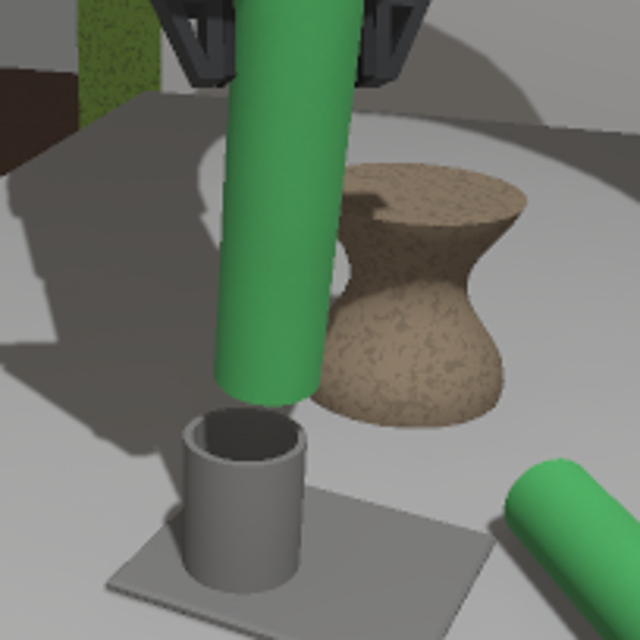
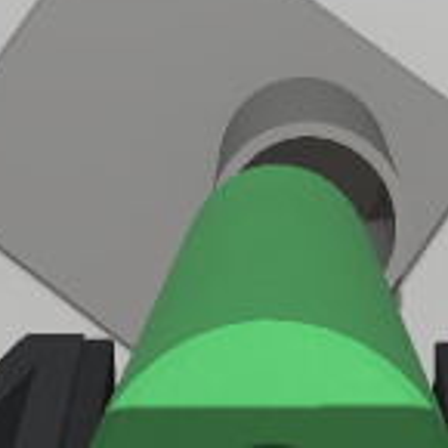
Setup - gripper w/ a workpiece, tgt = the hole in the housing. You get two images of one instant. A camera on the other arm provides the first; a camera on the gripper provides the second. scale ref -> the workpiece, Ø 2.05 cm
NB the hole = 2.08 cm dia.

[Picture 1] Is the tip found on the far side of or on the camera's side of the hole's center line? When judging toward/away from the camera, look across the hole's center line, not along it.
Far side

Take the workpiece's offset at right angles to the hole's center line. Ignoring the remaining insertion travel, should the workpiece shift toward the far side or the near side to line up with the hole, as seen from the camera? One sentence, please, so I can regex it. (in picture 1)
It should shift toward the near side.

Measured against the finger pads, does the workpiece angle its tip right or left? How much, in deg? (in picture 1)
0 degrees

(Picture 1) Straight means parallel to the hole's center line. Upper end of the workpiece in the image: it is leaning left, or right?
right

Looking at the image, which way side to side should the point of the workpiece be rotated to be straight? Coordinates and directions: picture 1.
Right

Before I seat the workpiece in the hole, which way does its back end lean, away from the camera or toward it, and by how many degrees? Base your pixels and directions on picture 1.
Toward the camera, by 8 degrees.

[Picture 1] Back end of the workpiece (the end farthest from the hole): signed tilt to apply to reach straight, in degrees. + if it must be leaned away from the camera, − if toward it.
8°

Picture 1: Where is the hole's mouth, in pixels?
[245, 435]

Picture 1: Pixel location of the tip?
[266, 375]

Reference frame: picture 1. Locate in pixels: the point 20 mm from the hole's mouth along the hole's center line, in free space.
[248, 341]

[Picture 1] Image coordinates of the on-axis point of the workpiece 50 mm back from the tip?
[288, 125]

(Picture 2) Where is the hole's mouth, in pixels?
[308, 226]

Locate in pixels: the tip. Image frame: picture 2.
[277, 263]

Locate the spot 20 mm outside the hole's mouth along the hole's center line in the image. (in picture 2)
[313, 284]

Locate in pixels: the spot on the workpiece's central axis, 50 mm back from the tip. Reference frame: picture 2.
[275, 391]

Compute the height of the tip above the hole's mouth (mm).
12.7 mm

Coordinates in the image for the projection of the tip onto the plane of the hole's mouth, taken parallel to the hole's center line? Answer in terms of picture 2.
[277, 228]

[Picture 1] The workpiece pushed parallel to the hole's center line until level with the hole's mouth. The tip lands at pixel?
[264, 433]
